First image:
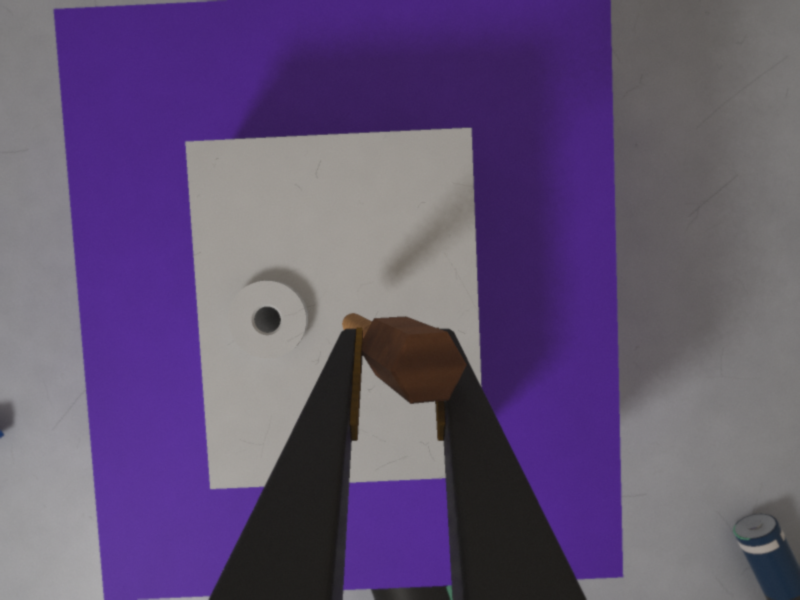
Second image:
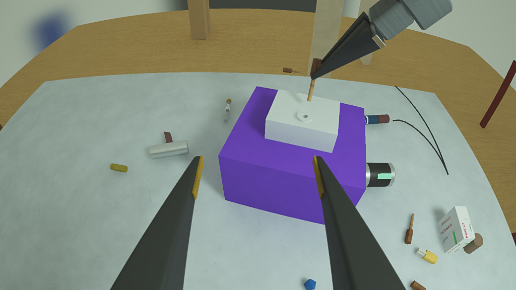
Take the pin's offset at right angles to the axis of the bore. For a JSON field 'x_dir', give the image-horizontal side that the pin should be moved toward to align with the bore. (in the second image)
left
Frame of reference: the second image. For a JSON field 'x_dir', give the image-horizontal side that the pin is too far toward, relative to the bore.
right
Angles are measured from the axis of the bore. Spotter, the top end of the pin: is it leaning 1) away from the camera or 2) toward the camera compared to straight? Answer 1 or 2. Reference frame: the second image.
1
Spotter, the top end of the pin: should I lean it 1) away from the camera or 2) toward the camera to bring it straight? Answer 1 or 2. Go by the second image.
2
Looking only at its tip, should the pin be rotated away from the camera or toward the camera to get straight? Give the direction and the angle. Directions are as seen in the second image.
Away from the camera, 16°
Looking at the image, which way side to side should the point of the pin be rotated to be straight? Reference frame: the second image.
Right
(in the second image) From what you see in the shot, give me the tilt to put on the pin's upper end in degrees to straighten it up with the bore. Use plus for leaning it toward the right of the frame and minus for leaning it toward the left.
-2°
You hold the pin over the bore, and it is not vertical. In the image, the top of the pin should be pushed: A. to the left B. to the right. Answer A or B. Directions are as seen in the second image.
A
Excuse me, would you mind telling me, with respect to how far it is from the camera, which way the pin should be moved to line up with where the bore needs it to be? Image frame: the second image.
Nearer the camera
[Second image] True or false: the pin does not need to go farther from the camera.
True
